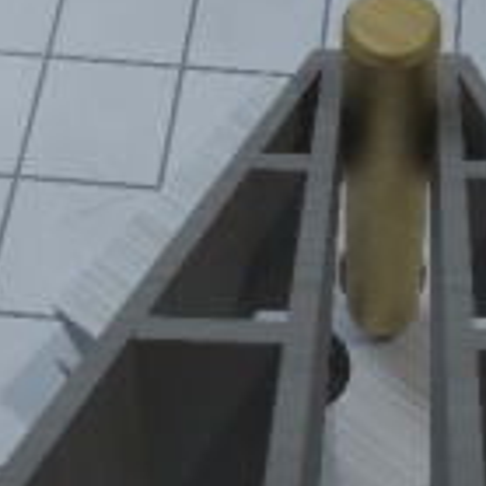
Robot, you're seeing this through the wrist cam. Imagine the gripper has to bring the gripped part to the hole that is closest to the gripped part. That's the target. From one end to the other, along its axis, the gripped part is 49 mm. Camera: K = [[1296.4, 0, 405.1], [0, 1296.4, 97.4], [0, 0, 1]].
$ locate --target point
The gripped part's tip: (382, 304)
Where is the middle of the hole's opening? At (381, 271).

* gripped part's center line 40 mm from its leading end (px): (389, 90)

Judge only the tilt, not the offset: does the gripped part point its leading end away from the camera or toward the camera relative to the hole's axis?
toward

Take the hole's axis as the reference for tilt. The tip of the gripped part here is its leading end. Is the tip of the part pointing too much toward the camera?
Yes
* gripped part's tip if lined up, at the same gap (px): (381, 265)
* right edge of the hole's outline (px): (426, 272)
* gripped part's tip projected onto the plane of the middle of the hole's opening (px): (382, 310)
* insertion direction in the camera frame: [-0.03, 0.51, 0.86]
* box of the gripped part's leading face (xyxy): [353, 278, 411, 332]

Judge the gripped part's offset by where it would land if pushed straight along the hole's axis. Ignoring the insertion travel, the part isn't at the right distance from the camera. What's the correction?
Move it farther from the camera.

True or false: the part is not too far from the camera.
True
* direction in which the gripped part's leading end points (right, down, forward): [-0.03, 0.56, 0.83]
